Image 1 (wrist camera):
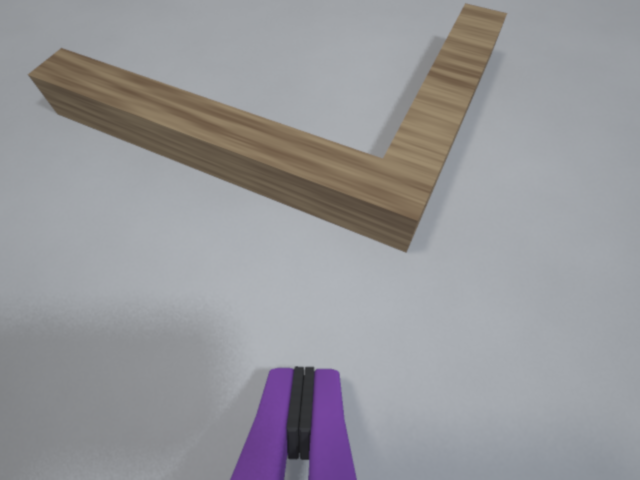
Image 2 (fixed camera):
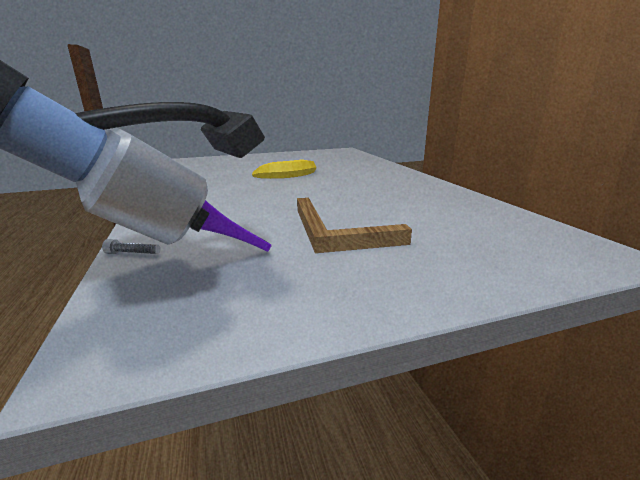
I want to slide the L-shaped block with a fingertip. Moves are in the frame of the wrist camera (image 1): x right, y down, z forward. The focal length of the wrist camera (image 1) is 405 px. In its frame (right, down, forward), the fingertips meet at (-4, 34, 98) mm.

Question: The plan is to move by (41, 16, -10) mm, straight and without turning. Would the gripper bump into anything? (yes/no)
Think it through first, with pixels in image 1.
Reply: Path of the gripper's tip: (304, 379) to (492, 467)
Height above the table: 8 mm to 8 mm
Nothing is in the way.
Answer: no
